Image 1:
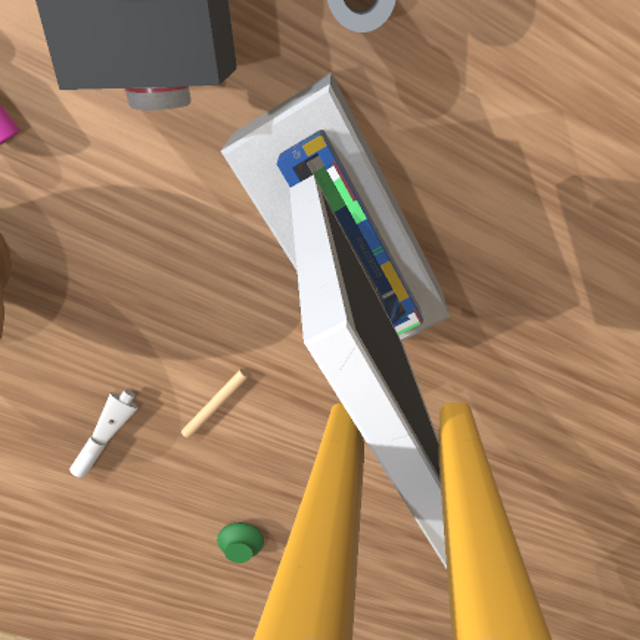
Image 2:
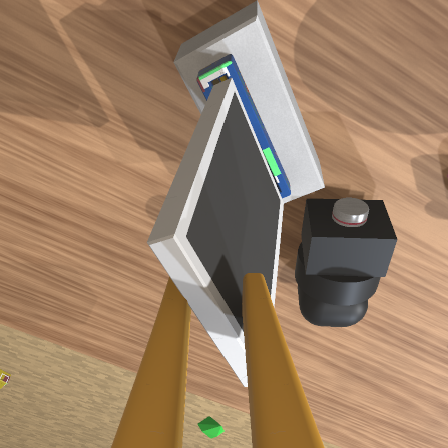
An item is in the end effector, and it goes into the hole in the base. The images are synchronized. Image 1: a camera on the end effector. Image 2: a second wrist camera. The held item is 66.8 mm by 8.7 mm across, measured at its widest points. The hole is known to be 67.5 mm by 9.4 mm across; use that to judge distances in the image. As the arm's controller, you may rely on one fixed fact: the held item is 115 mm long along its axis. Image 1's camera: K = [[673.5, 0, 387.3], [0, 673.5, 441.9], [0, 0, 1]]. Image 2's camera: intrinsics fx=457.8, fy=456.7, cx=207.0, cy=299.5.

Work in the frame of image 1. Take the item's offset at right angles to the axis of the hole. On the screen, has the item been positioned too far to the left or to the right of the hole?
It has been positioned too far to the left.
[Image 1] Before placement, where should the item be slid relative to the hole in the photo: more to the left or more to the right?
It should be slid more to the right.
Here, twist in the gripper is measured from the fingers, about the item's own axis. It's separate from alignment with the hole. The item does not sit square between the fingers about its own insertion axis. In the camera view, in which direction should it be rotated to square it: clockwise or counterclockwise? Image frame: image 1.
Clockwise
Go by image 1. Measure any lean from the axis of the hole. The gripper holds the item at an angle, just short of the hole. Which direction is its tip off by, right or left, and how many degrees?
Left, 4.9 degrees
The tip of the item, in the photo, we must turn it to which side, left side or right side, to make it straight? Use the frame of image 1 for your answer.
right
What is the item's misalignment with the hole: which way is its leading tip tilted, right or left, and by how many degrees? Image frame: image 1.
Left, 4.9 degrees
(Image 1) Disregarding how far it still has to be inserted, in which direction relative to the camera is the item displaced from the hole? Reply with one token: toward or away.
away
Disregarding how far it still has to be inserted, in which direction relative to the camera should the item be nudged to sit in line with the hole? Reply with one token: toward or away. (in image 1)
toward
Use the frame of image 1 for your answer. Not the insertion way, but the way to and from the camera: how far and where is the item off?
3.0 mm too far from the camera
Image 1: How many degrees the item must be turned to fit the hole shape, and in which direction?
2.1° counterclockwise
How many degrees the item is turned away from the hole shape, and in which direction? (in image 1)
2.1° clockwise
